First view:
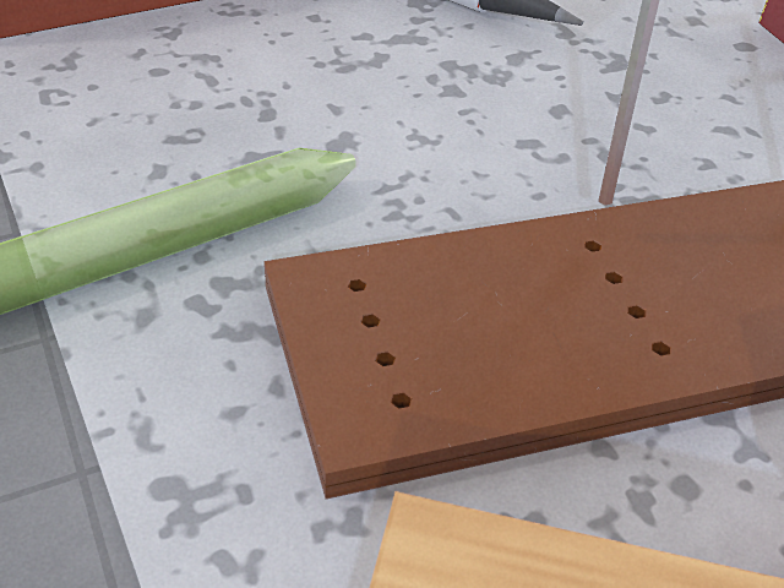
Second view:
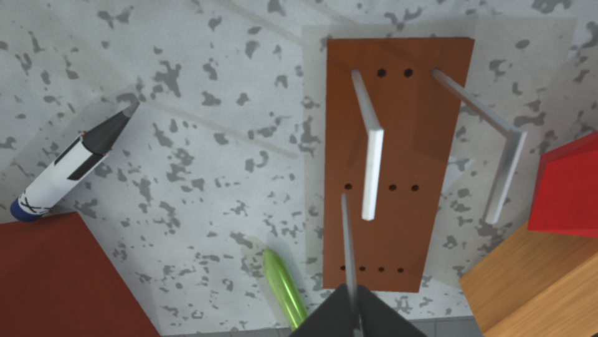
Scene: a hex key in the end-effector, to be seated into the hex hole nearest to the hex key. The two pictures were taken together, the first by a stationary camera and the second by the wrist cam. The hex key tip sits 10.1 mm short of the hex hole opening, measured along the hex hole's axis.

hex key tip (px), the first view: [605, 201]
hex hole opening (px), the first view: [592, 245]
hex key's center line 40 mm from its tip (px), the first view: [644, 26]
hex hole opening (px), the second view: [348, 186]
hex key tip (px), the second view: [344, 195]
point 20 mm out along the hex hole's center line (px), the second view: [351, 212]
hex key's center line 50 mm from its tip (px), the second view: [352, 291]
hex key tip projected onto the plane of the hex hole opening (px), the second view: [343, 183]
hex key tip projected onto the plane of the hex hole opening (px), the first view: [595, 237]

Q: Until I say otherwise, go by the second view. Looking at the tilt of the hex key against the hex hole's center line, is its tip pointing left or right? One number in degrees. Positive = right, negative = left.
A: 0

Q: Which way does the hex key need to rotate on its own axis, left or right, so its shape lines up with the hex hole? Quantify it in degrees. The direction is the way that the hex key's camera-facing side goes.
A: left, 1 degree

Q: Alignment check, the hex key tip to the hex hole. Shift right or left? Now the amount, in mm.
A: right, 2 mm

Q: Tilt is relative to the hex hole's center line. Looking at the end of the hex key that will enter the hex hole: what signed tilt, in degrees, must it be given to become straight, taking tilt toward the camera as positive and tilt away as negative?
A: -2°

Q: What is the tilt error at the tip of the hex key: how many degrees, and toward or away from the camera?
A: 2° toward the camera

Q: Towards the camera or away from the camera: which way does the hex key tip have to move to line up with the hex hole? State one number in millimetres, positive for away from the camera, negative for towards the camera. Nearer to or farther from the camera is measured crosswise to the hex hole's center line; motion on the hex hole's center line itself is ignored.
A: 2

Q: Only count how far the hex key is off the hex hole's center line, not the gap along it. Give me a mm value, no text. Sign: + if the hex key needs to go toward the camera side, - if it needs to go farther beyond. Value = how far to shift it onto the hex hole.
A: -2
